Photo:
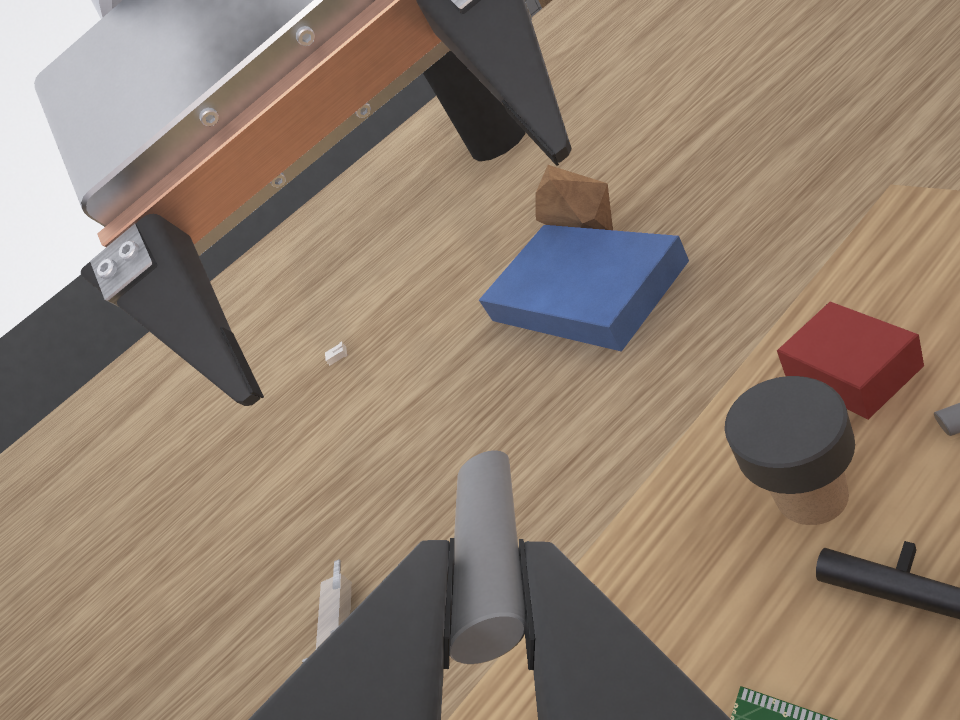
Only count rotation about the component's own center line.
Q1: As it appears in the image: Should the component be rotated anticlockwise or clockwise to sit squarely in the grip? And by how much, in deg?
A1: 32° clockwise
